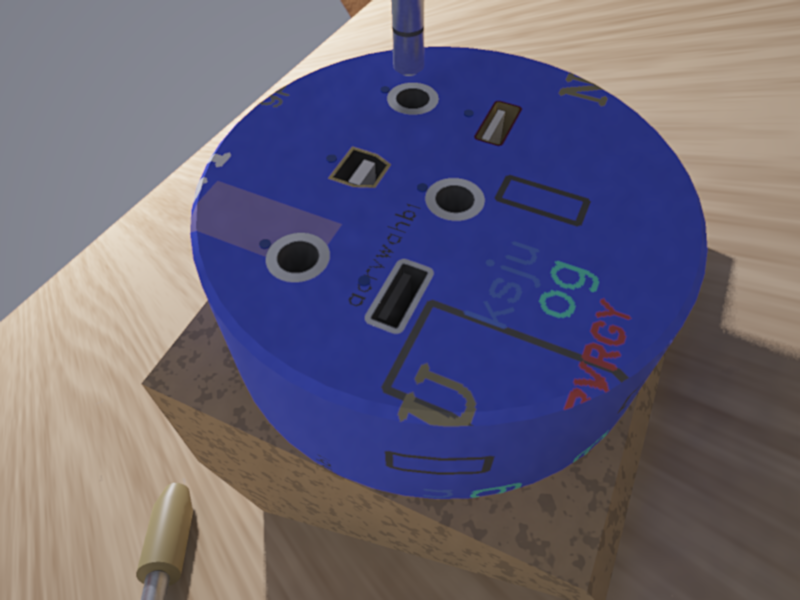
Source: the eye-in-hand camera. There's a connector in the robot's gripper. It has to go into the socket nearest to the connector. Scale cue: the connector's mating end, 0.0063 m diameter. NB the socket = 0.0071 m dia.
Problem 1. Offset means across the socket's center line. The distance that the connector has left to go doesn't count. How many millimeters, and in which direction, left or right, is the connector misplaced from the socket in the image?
0.9 mm, left

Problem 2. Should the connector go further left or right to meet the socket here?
right

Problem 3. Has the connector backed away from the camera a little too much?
Yes
